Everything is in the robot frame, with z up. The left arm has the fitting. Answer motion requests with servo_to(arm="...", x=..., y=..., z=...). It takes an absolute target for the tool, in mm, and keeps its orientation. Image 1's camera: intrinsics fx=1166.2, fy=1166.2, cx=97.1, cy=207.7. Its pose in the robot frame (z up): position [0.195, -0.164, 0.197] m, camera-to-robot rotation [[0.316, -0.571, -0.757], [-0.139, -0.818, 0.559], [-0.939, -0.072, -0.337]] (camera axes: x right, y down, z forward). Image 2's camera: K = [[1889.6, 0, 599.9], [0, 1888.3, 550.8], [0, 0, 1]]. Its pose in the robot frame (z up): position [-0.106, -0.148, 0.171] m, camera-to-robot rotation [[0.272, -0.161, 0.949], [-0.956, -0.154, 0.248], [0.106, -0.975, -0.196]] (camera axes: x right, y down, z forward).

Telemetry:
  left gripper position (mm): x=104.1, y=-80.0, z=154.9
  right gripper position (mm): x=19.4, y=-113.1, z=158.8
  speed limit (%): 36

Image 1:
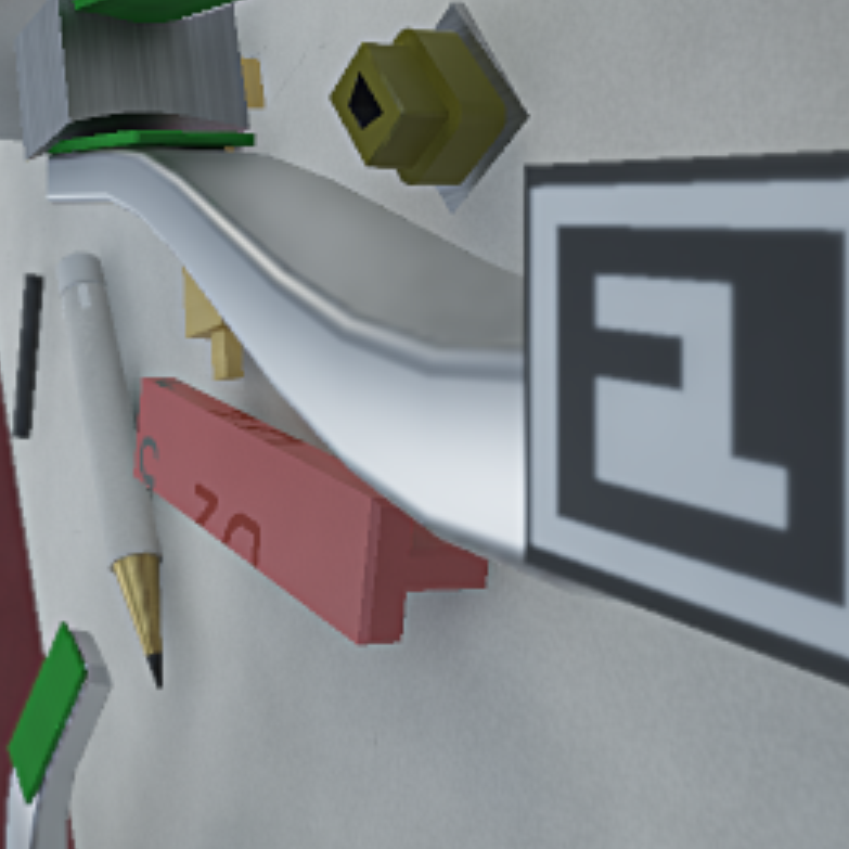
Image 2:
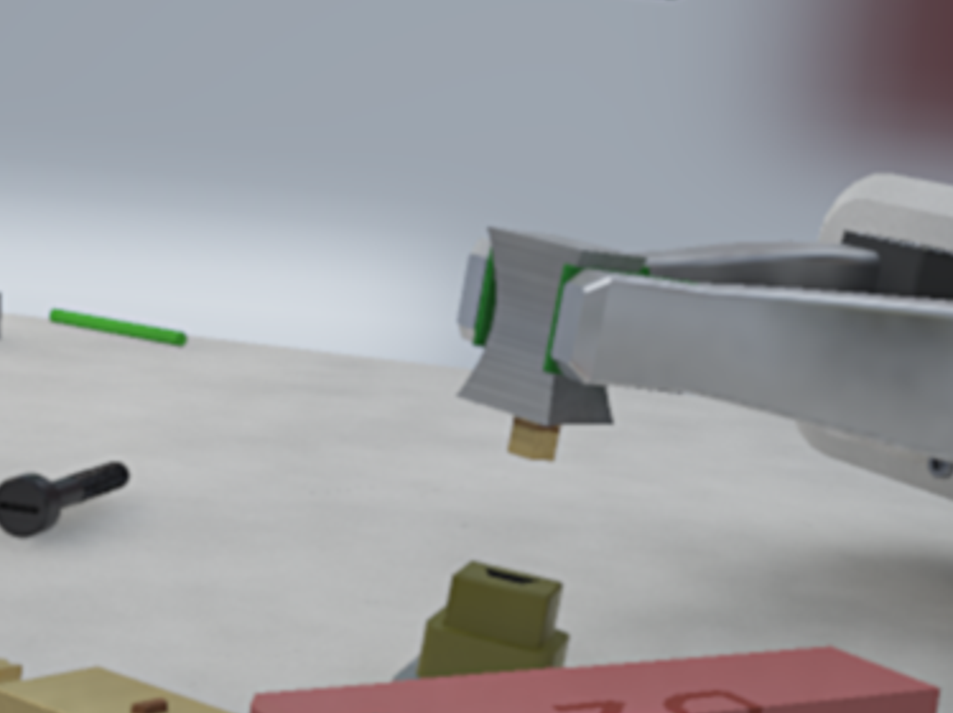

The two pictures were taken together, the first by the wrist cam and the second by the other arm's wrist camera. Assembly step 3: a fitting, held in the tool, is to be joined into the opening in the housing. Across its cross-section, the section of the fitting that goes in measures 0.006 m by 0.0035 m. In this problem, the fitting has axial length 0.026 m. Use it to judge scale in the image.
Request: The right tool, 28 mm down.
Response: servo_to(arm="right", x=19.4, y=-113.1, z=130.8)
